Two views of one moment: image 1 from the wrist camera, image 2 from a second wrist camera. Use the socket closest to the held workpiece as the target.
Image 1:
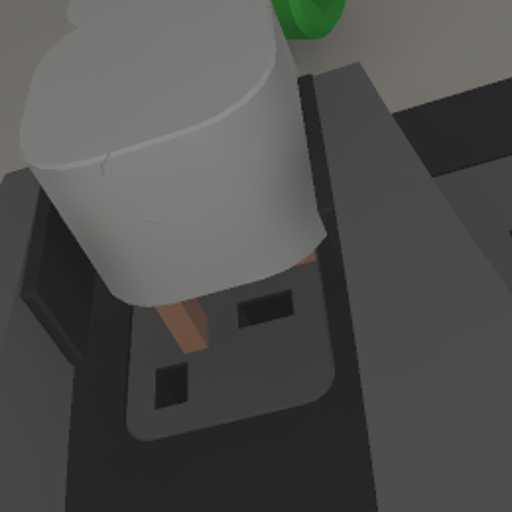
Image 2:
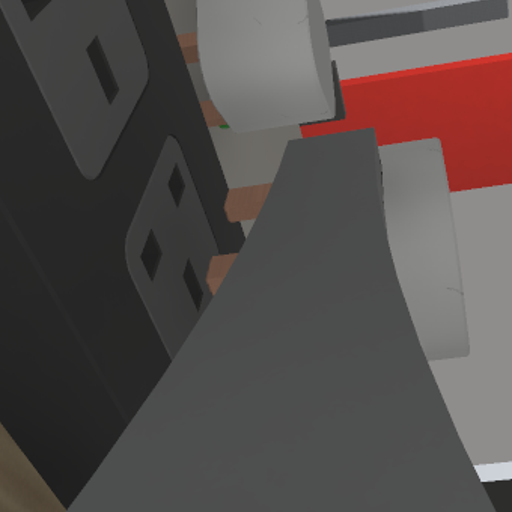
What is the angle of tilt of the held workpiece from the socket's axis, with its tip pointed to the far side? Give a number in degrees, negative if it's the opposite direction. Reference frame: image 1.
0
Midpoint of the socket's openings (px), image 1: (223, 319)
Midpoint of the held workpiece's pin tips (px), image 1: (249, 271)
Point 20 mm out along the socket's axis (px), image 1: (180, 241)
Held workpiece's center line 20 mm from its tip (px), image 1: (206, 187)
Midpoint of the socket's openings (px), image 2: (181, 256)
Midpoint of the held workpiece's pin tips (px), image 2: (233, 275)
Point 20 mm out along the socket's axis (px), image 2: (281, 242)
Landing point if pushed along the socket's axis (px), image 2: (194, 280)
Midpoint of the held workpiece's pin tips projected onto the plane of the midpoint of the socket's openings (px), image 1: (265, 301)
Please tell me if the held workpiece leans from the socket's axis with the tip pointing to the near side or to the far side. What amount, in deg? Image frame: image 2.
0°
